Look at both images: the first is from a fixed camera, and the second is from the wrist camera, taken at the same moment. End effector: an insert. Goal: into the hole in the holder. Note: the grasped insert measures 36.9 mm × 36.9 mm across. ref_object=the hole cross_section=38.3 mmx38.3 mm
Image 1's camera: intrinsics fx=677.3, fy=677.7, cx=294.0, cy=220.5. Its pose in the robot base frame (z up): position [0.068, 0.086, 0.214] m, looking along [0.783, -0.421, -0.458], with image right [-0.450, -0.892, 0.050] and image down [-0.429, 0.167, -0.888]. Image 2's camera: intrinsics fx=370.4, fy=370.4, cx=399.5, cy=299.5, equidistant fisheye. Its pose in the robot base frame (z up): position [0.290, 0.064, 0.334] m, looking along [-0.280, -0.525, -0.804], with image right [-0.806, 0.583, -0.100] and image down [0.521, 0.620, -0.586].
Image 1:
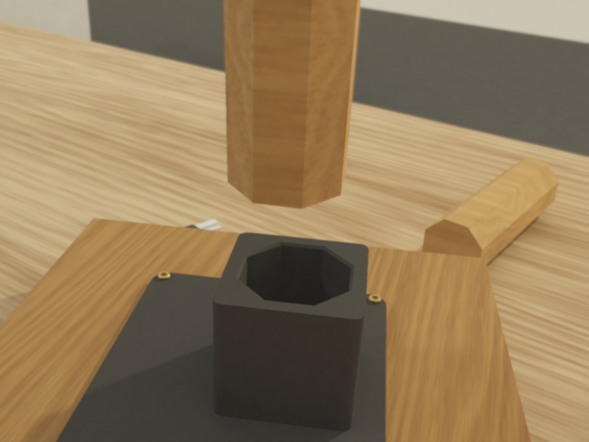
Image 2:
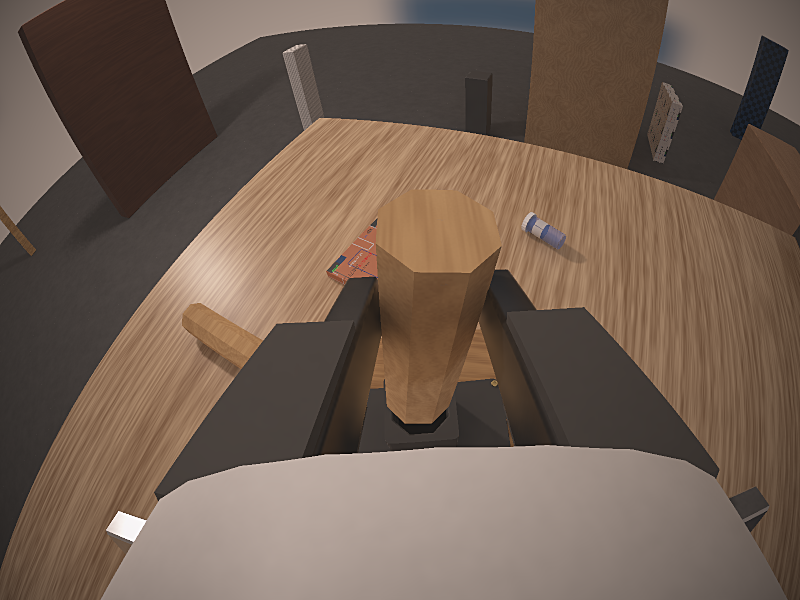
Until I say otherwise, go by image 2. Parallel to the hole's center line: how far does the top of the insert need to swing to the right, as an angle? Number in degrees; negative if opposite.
-6
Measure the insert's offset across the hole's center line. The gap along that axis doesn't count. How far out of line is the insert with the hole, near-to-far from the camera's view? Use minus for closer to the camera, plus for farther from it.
-4.7 mm
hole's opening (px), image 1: (296, 271)
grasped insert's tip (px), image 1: (287, 177)
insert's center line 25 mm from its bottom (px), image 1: (290, 106)
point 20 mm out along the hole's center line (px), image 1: (299, 221)
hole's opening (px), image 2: (420, 407)
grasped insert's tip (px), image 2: (417, 394)
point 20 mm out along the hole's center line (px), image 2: (418, 396)
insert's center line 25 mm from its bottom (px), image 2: (420, 377)
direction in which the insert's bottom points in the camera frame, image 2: [-0.01, 0.59, 0.81]
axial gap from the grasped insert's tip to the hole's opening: 36.0 mm
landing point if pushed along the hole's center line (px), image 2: (420, 413)
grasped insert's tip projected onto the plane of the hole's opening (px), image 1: (283, 270)
